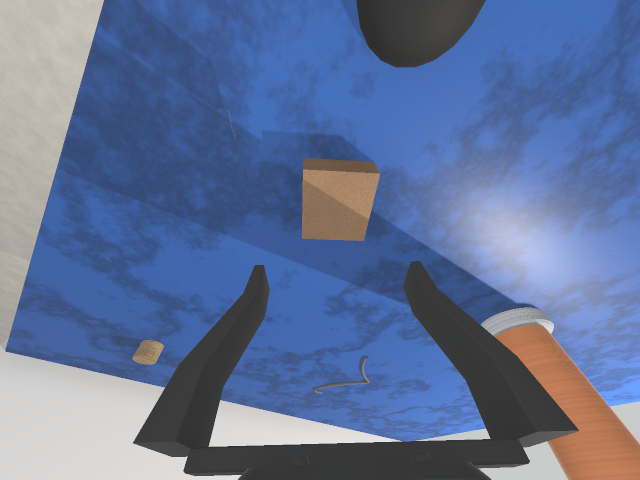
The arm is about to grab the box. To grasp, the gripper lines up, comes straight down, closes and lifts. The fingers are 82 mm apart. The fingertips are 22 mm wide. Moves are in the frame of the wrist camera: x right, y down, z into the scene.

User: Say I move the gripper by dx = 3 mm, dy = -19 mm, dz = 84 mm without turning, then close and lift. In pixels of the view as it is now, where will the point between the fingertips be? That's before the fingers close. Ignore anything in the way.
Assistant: (333, 242)

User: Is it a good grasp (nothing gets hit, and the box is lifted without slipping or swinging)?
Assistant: No

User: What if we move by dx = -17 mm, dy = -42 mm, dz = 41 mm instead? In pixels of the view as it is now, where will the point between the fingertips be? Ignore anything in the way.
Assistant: (311, 213)

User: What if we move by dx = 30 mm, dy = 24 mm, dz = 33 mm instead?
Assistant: (374, 302)
